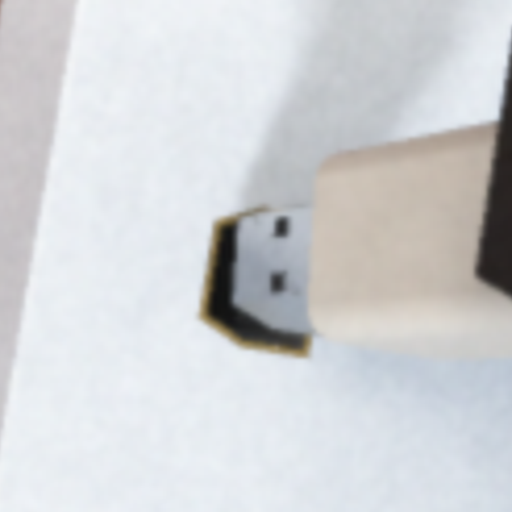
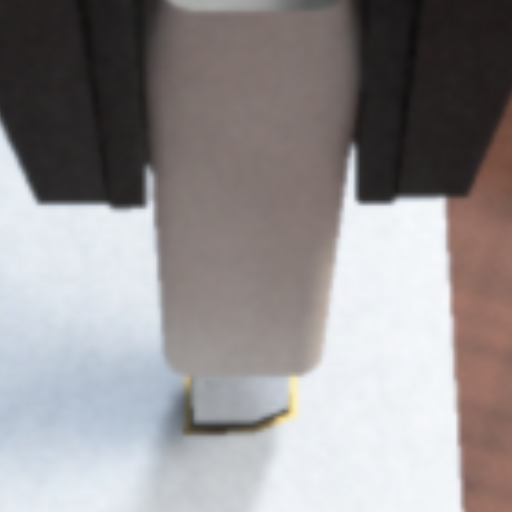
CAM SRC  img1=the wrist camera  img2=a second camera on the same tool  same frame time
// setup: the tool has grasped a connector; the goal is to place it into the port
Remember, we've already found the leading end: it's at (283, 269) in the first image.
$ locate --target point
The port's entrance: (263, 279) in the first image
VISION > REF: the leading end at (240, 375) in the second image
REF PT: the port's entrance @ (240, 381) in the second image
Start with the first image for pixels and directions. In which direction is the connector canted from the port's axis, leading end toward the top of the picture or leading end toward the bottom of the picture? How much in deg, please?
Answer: 11° down

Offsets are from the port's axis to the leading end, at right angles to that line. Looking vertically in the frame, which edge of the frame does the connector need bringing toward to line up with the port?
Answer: The bottom edge

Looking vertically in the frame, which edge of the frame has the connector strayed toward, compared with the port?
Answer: The top edge

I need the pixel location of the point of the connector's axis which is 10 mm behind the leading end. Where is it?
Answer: (368, 259)

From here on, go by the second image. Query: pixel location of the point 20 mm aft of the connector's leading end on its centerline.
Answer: (244, 249)

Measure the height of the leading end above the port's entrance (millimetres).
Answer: 2.3

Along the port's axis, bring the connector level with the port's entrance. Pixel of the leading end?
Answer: (241, 392)

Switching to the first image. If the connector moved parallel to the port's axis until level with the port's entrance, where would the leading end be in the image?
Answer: (265, 264)

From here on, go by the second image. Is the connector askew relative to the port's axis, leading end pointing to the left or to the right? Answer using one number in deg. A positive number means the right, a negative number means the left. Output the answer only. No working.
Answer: -1

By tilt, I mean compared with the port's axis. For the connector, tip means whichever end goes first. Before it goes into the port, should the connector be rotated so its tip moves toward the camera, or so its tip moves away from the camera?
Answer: It should be rotated so its tip moves toward the camera.
